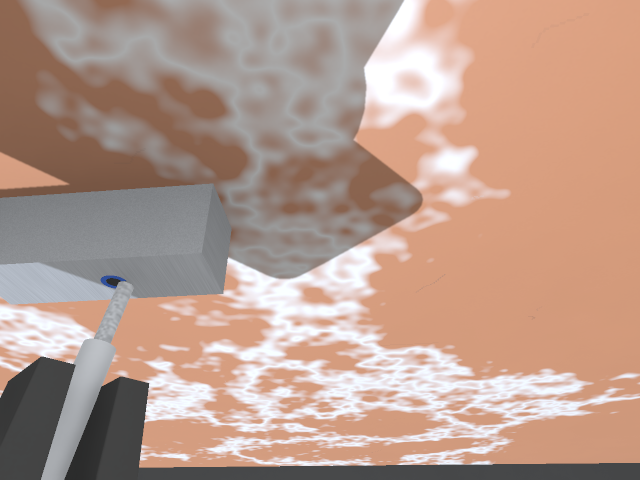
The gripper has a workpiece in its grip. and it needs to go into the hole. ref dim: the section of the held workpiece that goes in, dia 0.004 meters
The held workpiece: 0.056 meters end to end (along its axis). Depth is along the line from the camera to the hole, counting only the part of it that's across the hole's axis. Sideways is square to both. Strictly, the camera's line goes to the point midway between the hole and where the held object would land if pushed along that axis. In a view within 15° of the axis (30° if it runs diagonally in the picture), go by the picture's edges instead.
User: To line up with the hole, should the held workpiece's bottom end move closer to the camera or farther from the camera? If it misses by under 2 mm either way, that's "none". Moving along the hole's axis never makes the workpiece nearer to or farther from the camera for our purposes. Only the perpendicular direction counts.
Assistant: farther
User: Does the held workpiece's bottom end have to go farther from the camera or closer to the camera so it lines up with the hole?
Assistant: farther
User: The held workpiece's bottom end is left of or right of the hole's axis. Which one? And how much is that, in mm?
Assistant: right, 3.1 mm
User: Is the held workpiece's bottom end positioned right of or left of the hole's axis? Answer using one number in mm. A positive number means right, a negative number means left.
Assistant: 3.1
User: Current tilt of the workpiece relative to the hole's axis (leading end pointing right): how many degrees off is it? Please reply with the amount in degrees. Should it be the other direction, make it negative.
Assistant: 7
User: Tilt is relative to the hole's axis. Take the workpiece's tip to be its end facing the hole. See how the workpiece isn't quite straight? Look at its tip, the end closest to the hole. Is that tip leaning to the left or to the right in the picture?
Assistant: Right
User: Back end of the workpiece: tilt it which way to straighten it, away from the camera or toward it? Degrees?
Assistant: Away from the camera, 2°
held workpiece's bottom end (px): (126, 284)
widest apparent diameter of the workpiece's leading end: 11 px
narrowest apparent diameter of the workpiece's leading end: 5 px
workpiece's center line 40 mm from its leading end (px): (58, 442)
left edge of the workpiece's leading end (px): (121, 282)
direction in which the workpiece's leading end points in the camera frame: [0.10, -0.76, 0.64]
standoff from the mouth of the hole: 1.8 mm
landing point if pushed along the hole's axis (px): (128, 278)
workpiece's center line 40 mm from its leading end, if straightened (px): (83, 447)
